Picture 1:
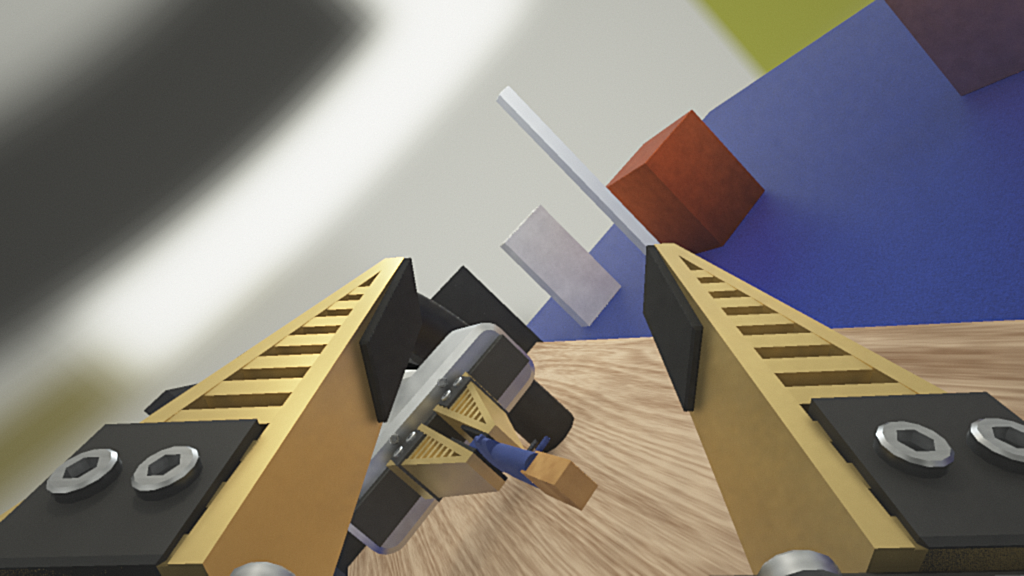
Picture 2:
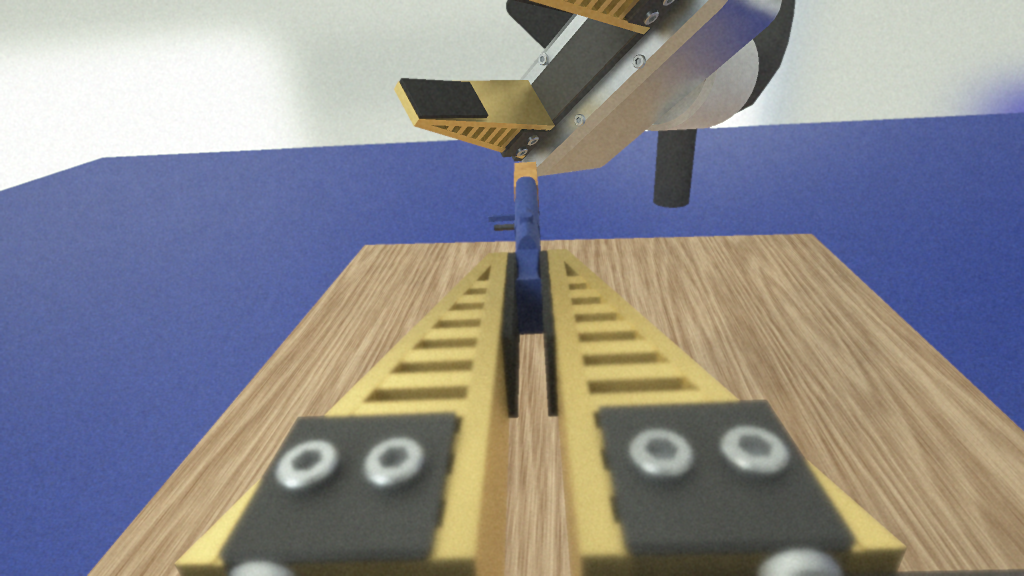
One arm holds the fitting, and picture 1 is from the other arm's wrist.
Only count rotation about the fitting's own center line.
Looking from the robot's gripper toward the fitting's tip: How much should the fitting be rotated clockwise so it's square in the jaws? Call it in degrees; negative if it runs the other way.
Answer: 0
